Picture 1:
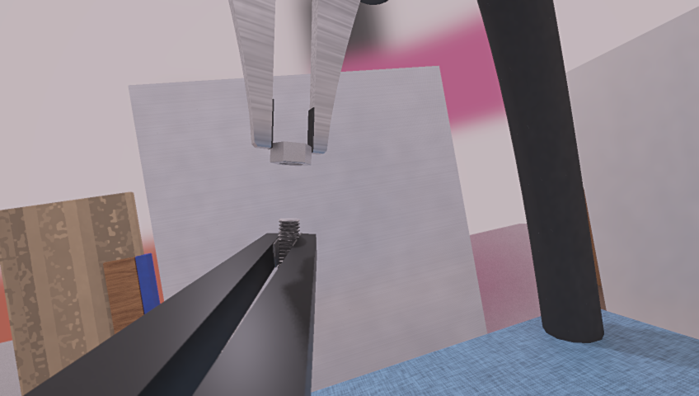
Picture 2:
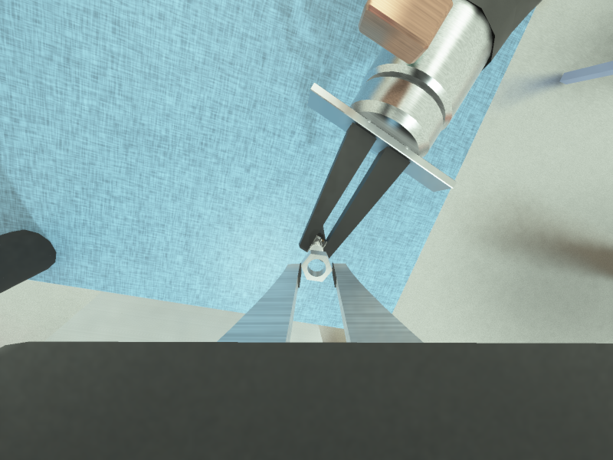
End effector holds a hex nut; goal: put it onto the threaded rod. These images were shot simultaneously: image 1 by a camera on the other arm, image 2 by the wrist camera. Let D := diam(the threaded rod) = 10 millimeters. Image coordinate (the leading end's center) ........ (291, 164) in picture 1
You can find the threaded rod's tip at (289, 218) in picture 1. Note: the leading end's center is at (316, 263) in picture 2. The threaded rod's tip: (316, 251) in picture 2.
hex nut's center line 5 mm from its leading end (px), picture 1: (291, 153)
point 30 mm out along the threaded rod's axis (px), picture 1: (291, 152)
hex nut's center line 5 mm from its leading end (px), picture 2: (316, 265)
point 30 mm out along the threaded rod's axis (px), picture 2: (316, 266)
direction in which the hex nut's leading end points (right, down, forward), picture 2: [0.04, -0.23, 0.97]
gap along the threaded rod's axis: 25 mm
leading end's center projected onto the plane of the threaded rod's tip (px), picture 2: (316, 251)
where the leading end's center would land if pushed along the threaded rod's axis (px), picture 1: (289, 218)
